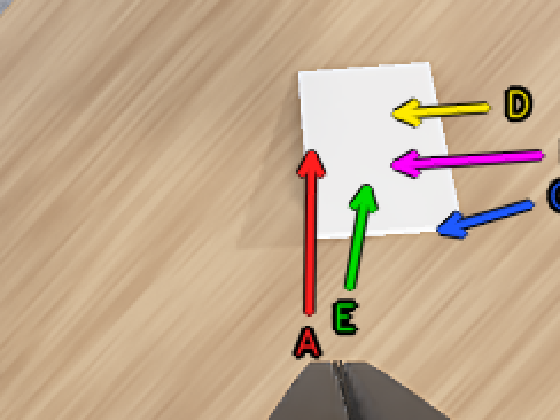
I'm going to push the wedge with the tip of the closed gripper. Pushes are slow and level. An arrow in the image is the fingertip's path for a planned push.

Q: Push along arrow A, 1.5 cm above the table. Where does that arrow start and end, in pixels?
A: From (309, 311) to (311, 155)

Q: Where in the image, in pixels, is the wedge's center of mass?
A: (373, 165)

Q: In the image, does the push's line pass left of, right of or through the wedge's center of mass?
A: Left of it

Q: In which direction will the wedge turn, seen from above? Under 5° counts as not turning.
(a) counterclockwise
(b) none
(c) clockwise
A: c
